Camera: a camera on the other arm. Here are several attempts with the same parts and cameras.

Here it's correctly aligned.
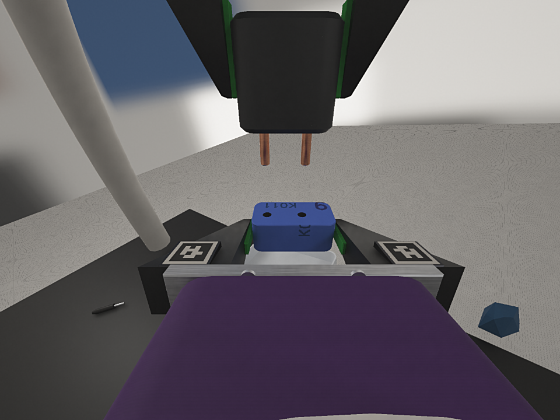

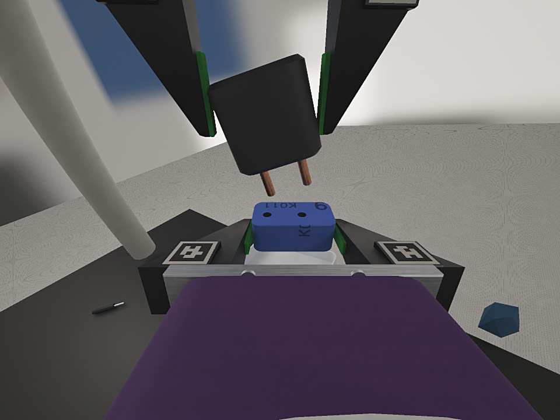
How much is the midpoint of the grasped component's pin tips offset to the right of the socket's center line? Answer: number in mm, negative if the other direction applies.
2
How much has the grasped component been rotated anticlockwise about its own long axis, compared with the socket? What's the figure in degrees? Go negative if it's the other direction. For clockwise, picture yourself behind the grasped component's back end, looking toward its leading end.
4
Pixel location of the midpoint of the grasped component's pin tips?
[289, 189]
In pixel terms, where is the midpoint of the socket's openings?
[284, 214]
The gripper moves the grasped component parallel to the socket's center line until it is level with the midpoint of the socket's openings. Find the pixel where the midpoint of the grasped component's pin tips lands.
[288, 214]

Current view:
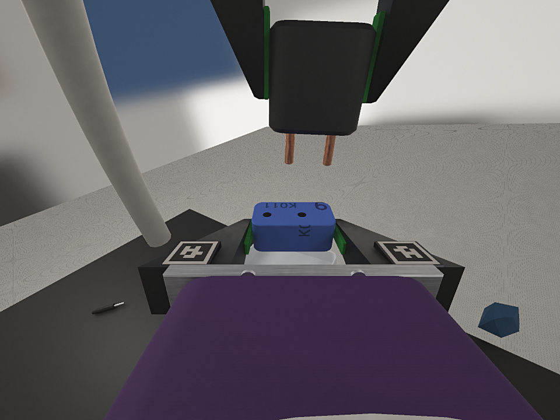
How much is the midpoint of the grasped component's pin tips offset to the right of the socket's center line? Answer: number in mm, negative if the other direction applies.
11
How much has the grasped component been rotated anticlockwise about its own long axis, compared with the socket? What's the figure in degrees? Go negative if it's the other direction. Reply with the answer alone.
-2
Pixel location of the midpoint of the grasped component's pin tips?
[307, 164]
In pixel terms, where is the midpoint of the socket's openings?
[284, 214]
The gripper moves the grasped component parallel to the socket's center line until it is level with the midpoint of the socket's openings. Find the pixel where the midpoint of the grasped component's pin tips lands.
[304, 209]

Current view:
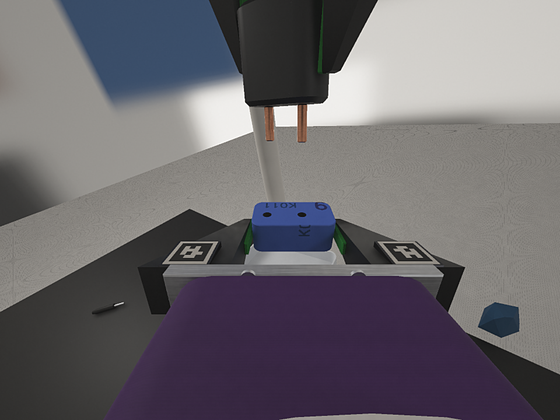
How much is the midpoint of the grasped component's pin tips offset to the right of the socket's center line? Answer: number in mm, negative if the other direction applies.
0
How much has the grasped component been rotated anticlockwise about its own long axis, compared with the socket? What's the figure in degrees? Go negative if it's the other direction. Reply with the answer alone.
-36
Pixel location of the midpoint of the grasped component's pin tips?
[285, 141]
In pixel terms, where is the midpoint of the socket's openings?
[284, 214]
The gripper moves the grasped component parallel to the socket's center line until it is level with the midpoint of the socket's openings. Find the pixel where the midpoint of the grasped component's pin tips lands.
[284, 206]

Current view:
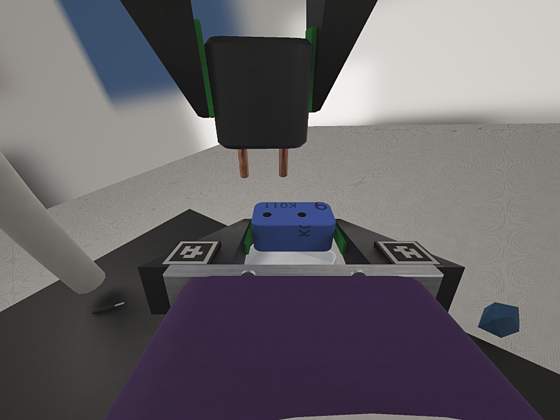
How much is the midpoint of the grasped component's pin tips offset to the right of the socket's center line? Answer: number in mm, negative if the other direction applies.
-10
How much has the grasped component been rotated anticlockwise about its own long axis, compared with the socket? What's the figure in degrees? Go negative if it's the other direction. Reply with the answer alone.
4
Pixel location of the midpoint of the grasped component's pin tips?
[264, 176]
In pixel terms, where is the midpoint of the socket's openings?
[284, 214]
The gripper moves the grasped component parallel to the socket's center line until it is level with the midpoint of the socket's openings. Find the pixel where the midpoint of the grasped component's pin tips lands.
[265, 214]

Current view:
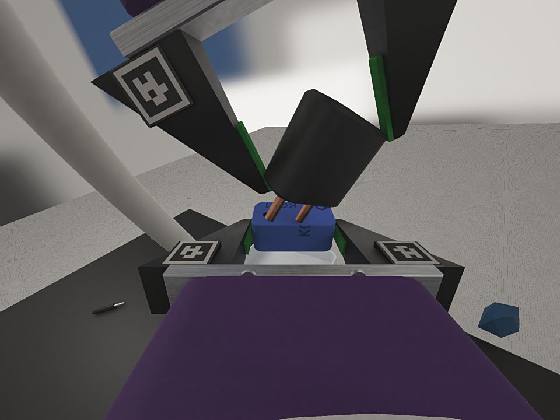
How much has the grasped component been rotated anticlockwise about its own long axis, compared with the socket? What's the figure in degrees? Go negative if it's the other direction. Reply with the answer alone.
32
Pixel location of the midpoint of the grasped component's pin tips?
[284, 220]
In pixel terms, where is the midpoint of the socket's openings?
[284, 214]
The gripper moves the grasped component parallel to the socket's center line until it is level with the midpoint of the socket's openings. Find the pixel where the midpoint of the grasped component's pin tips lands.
[284, 229]

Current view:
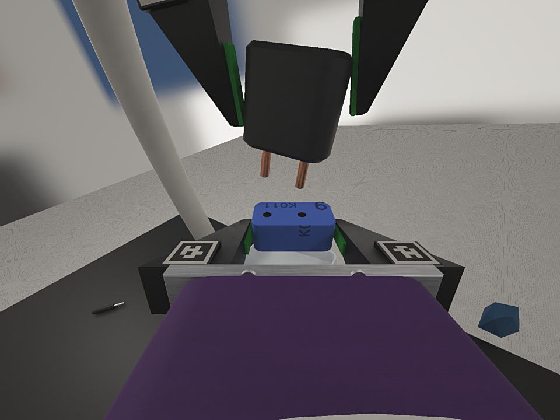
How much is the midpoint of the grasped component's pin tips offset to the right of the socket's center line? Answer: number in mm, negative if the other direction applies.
-2
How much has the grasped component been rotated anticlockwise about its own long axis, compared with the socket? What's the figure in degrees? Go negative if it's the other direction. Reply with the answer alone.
-24
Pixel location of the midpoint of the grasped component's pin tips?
[281, 181]
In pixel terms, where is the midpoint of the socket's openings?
[284, 214]
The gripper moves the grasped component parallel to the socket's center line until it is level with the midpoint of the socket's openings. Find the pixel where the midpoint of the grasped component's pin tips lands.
[281, 215]

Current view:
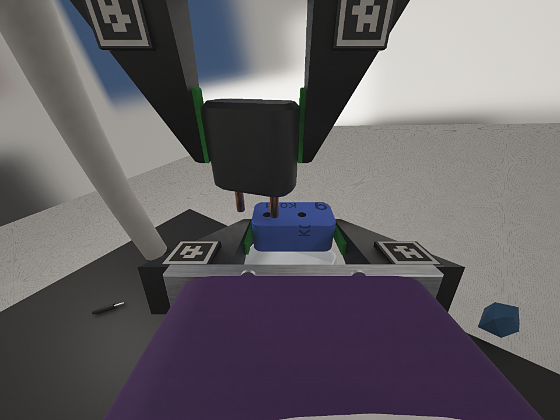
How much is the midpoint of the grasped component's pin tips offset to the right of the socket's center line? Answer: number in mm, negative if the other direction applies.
-15
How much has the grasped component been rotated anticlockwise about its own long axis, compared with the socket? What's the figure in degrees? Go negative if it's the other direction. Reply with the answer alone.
-18
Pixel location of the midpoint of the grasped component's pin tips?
[257, 213]
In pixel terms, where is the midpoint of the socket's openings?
[284, 214]
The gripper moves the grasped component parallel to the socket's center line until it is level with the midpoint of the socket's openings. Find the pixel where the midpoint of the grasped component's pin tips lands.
[257, 217]
